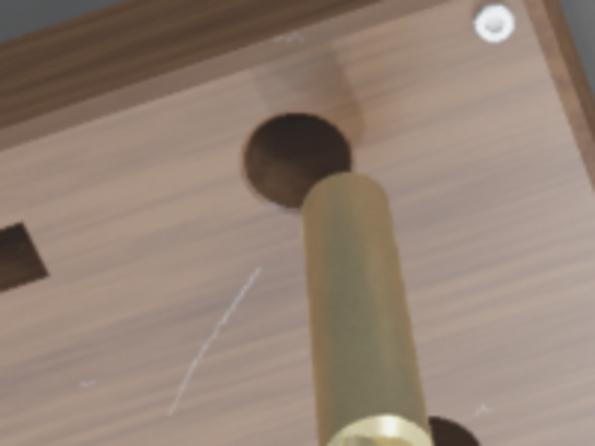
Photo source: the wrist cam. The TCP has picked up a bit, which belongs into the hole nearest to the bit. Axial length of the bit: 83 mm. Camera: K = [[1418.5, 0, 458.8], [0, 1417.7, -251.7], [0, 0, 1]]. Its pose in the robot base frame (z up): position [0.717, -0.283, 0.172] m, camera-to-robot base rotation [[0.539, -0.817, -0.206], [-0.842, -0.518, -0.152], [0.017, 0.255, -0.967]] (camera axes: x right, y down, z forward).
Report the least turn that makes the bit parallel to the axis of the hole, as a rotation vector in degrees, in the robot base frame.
[-7, -3, 0]

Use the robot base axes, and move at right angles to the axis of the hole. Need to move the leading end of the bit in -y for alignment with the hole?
no

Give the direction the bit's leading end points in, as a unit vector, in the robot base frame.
[-0.05, 0.12, -0.99]

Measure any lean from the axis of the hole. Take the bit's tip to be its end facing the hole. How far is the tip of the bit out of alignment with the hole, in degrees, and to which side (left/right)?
8 degrees, left

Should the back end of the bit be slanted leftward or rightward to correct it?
It should be slanted leftward.

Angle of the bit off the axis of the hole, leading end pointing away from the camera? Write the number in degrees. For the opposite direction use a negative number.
0
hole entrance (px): [297, 163]
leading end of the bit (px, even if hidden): [345, 206]
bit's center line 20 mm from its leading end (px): [360, 330]
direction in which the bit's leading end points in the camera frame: [-0.15, -0.28, 0.95]
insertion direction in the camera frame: [-0.02, -0.25, 0.97]
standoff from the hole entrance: 8.1 mm
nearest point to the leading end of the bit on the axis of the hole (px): [290, 204]
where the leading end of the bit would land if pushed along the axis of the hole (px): [349, 165]
